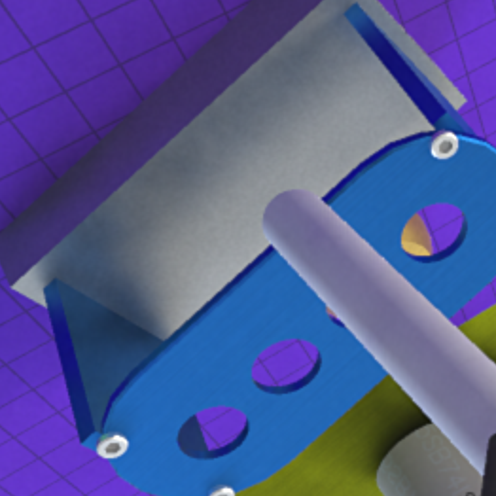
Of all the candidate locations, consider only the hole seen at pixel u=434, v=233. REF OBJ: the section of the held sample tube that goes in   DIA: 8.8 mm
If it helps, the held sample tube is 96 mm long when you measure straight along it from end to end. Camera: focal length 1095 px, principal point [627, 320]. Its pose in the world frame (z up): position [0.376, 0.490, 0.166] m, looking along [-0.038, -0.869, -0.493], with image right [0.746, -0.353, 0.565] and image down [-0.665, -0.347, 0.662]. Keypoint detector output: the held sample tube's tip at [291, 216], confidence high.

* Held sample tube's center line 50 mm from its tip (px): [476, 405]
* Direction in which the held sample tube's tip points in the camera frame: [-0.59, -0.46, 0.67]
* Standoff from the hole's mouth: 5.9 mm
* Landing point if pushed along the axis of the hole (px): [279, 194]
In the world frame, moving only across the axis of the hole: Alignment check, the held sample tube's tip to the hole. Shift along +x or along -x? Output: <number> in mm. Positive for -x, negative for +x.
-10.4
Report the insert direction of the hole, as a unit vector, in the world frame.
[0.00, -0.19, -0.98]
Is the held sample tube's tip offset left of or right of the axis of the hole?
Left
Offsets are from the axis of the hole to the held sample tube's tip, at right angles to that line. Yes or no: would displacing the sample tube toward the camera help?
No
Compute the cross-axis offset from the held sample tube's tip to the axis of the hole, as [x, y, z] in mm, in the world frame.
[10.4, -22.9, 4.5]
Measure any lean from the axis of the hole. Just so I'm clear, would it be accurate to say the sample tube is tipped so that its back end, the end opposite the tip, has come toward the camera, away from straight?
Yes
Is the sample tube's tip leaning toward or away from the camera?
It's leaning away from the camera.
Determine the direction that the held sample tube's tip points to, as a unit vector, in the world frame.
[-0.16, -0.21, -0.96]
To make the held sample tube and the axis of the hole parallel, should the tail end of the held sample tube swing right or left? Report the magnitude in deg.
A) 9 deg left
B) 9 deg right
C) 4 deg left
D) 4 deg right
A
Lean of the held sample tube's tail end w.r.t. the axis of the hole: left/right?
Right
